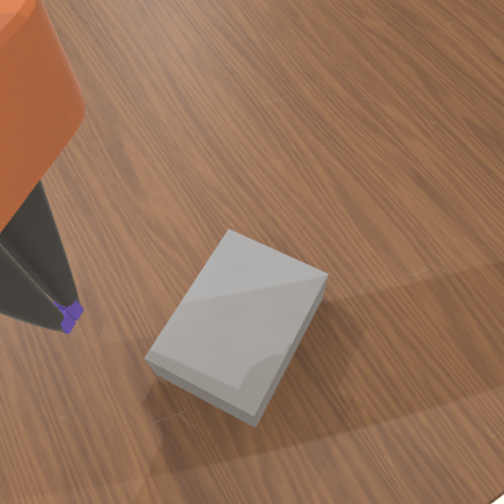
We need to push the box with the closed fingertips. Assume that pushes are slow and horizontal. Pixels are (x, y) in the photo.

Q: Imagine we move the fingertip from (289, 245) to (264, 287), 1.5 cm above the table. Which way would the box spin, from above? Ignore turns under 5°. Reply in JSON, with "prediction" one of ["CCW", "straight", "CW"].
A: {"prediction": "straight"}
